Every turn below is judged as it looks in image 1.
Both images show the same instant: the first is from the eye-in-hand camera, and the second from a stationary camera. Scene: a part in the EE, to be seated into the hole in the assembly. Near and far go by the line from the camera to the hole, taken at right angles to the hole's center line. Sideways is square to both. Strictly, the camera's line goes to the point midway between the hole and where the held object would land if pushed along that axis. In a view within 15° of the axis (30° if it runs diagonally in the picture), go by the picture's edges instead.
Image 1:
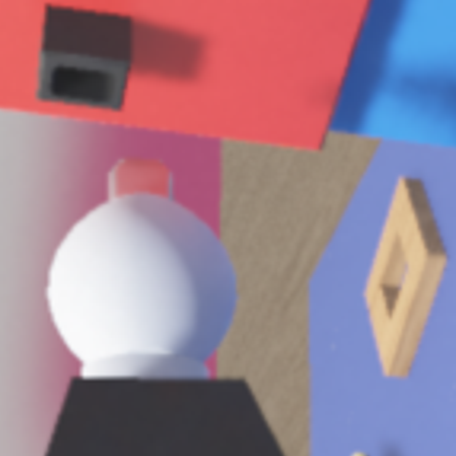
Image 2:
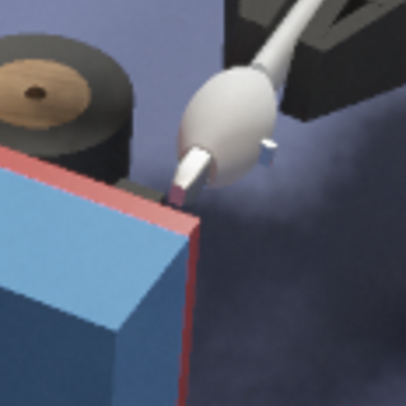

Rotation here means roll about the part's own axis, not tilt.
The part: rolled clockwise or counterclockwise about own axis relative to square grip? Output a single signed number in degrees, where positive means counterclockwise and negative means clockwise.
0.0
